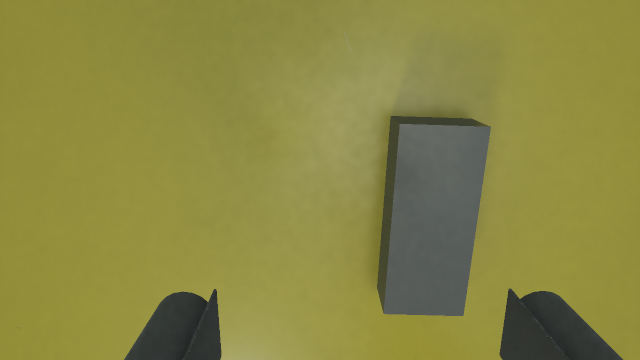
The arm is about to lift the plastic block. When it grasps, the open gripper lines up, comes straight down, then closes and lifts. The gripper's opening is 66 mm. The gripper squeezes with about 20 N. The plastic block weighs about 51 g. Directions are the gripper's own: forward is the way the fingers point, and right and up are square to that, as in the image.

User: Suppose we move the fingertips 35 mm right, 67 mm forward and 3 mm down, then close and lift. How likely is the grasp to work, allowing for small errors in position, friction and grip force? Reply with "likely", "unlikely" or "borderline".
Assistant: unlikely
